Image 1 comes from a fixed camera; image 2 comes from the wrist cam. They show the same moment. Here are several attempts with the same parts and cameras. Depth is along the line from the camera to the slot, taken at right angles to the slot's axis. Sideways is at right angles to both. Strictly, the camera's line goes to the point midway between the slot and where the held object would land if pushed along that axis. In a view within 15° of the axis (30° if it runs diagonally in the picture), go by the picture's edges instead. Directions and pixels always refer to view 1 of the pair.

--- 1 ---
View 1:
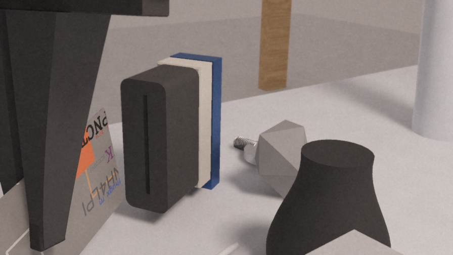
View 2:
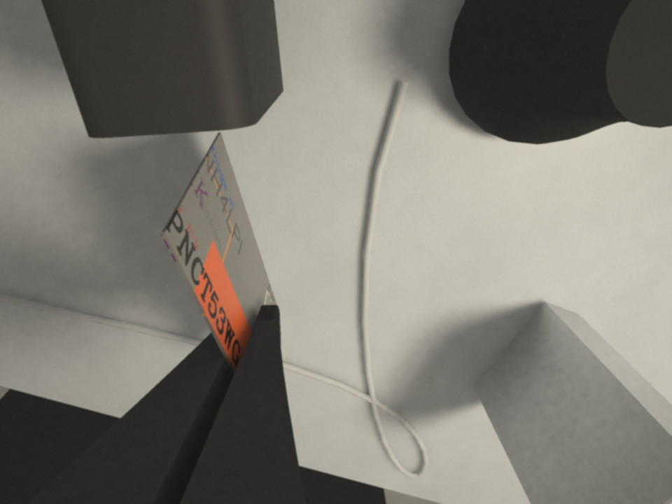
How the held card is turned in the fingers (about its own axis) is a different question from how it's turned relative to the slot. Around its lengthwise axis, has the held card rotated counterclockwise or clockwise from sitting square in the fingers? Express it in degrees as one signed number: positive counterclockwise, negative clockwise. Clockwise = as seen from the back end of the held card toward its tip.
-1
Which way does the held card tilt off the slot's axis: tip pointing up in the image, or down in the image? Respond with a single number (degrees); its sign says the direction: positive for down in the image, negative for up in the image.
-12
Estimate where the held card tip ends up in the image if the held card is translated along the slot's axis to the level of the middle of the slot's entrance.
(131, 145)
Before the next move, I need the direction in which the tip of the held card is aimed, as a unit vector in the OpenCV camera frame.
[0.32, -0.48, 0.81]

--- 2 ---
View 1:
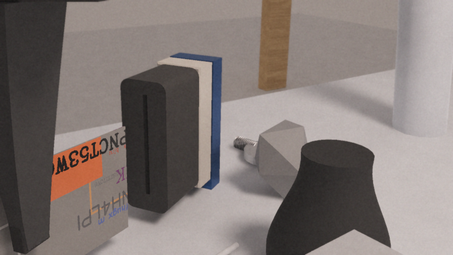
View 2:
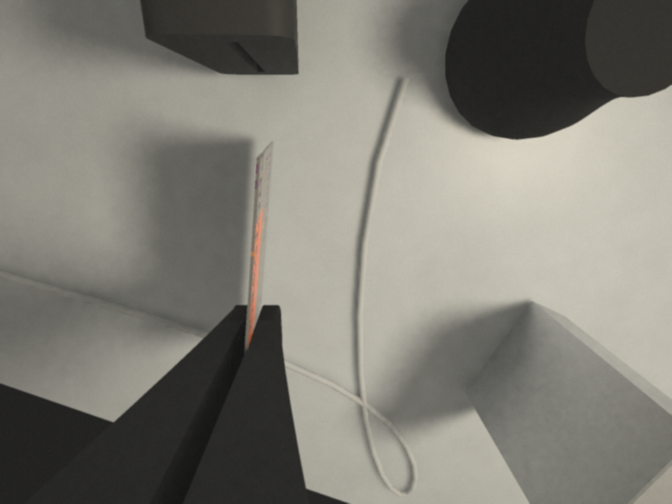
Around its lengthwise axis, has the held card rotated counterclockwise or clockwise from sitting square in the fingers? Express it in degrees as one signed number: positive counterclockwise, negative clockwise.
-5
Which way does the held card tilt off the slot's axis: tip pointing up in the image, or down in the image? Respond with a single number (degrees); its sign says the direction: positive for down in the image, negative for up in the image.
5
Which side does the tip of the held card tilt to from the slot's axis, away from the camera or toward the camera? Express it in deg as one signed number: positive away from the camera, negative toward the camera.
-6
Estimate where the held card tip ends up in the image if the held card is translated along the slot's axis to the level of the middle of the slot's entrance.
(150, 161)
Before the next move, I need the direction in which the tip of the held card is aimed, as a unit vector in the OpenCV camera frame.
[0.52, -0.28, 0.81]

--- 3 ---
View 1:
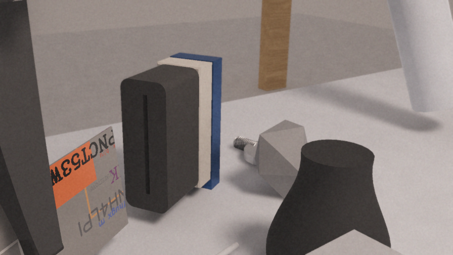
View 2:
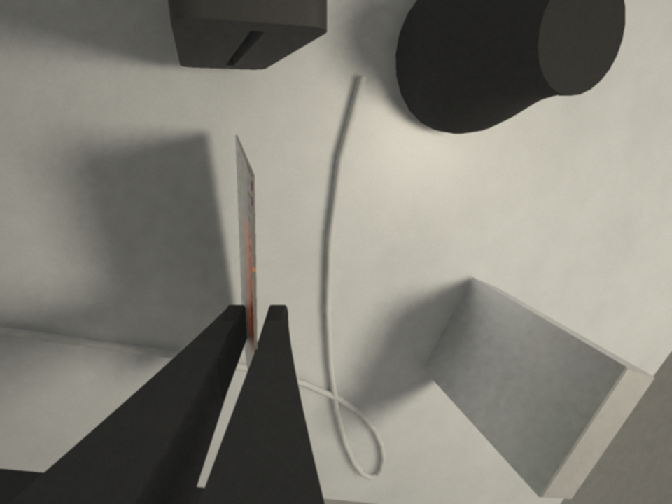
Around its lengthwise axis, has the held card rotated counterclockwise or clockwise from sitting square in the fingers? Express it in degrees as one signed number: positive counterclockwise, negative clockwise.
-16
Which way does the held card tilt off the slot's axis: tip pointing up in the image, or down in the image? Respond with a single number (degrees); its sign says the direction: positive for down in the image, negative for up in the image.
-4
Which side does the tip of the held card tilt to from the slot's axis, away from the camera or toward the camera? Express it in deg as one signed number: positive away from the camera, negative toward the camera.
-5
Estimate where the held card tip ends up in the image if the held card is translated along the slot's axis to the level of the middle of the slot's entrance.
(146, 159)
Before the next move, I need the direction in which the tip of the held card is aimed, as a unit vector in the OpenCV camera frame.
[0.44, -0.40, 0.81]

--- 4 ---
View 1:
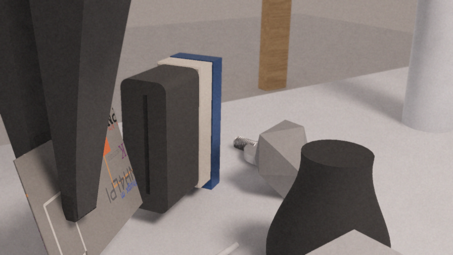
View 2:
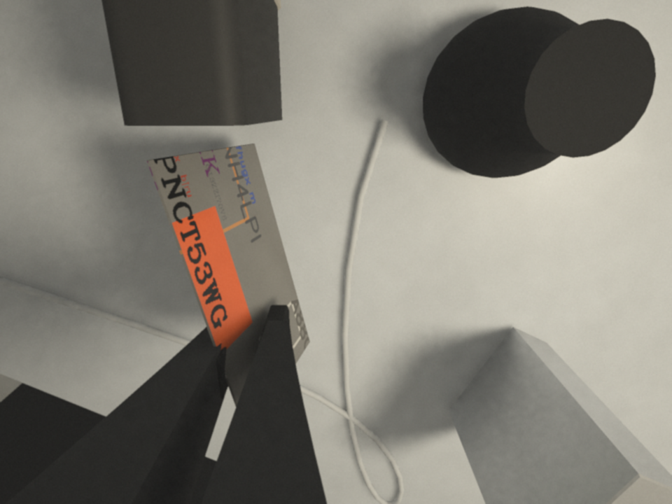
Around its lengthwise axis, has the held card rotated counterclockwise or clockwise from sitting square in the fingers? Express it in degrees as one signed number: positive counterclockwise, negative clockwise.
18
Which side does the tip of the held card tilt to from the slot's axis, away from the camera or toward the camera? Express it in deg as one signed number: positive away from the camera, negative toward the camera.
13
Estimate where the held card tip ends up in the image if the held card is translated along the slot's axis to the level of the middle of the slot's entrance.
(135, 149)
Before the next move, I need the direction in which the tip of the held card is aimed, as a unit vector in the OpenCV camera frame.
[0.18, -0.27, 0.95]

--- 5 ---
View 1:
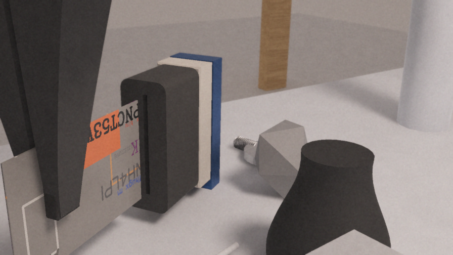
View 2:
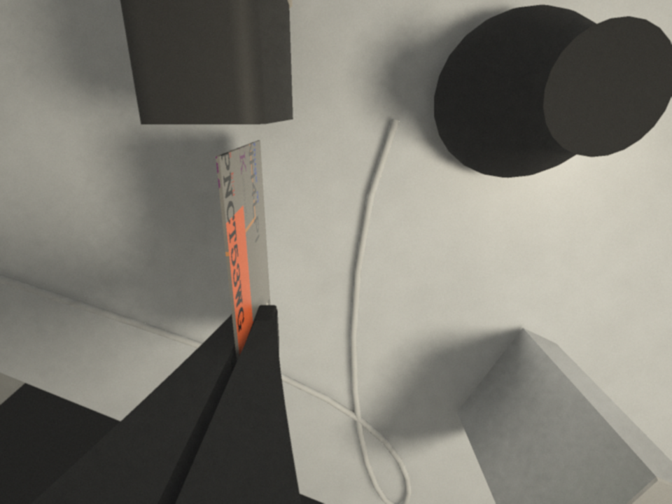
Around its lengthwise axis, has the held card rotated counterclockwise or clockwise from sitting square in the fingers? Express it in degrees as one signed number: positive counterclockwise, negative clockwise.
0
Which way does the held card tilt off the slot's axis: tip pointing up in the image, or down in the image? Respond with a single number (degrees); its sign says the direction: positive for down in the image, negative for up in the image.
0
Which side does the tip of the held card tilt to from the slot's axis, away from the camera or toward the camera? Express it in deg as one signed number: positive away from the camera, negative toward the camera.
0
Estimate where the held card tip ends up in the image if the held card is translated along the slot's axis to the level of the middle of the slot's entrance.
(146, 146)
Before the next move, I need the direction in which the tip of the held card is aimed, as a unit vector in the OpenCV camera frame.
[0.40, -0.30, 0.86]

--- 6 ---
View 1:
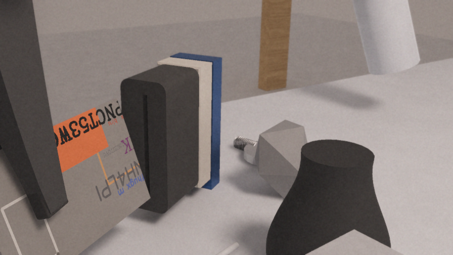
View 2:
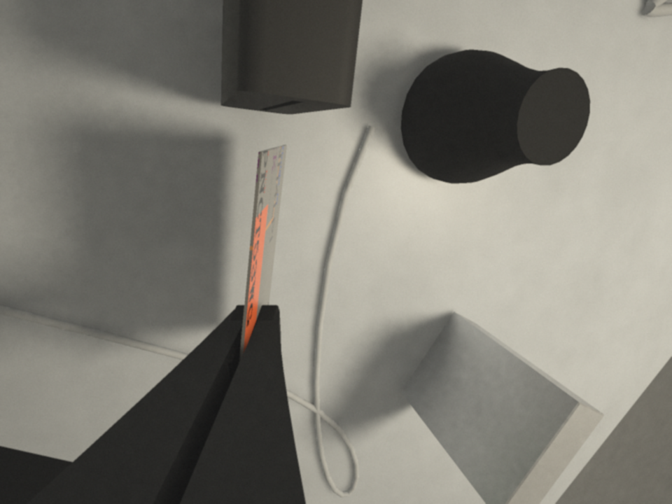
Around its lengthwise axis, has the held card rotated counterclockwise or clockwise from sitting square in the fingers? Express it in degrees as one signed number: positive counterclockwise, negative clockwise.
0
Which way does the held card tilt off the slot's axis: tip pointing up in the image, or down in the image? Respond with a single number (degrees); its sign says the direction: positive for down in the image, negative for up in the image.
0
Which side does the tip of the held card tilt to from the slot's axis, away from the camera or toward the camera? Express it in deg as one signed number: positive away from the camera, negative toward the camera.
-3
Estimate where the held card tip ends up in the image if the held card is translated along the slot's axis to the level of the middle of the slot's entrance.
(146, 141)
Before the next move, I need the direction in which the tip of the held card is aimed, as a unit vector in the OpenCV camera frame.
[0.44, -0.33, 0.84]
